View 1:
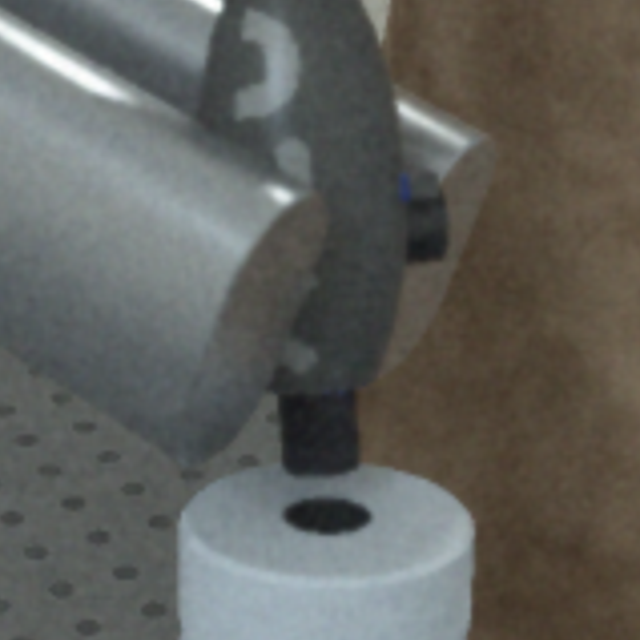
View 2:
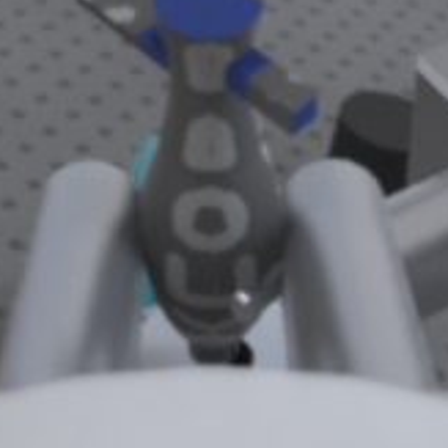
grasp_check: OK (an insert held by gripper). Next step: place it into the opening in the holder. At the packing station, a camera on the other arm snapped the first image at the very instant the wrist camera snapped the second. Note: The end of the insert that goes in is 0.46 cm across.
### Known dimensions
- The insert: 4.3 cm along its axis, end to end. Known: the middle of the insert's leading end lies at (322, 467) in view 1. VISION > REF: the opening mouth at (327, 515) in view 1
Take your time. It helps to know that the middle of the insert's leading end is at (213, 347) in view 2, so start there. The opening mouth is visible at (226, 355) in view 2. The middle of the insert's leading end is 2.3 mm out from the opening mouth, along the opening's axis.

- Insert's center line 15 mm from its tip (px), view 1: (304, 214)
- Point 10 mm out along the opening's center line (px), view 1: (331, 354)
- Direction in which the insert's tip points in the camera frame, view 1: [0.07, 0.98, 0.18]
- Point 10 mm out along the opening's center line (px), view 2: (233, 276)
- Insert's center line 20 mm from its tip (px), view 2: (211, 204)
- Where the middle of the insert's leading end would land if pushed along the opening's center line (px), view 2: (211, 365)
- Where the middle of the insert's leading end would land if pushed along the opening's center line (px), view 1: (321, 503)

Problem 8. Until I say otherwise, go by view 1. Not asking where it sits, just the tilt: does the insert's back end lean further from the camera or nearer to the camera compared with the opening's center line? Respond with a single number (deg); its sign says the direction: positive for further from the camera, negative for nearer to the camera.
8

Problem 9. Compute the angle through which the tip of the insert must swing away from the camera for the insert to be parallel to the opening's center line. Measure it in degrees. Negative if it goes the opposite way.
8

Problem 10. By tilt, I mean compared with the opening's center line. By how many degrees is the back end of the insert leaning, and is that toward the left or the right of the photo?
5°, toward the left.

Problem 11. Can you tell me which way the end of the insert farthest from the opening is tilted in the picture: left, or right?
Left

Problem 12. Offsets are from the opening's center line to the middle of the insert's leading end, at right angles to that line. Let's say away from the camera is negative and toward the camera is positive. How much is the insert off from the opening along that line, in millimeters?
-1.7 mm

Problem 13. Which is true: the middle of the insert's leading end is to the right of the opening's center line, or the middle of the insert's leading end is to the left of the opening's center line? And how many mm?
0.4 mm left
